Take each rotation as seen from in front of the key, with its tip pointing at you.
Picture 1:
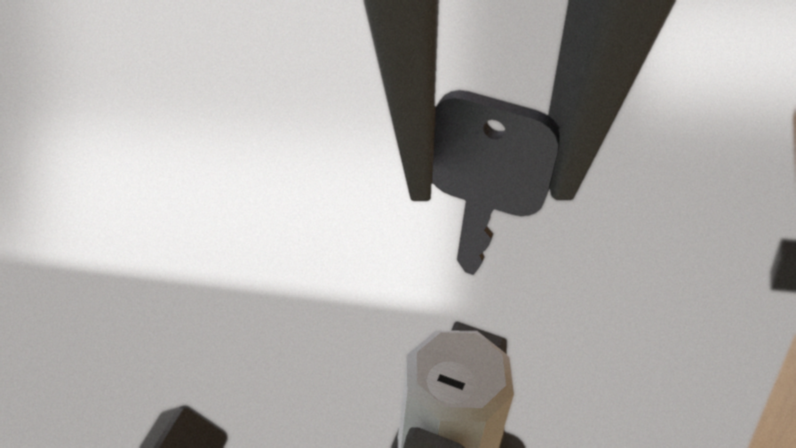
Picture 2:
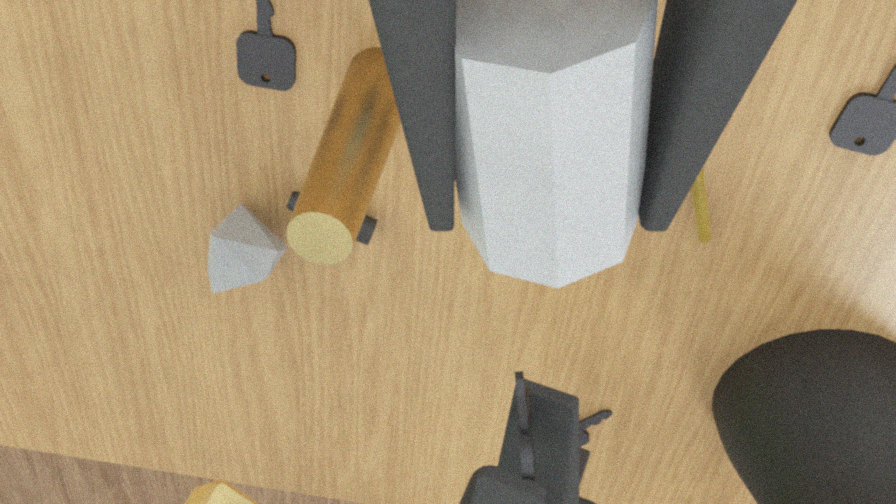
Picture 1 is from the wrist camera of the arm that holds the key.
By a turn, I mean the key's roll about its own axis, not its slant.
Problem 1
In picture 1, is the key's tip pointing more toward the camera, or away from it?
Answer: Away
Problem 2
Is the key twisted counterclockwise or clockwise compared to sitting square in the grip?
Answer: Counterclockwise
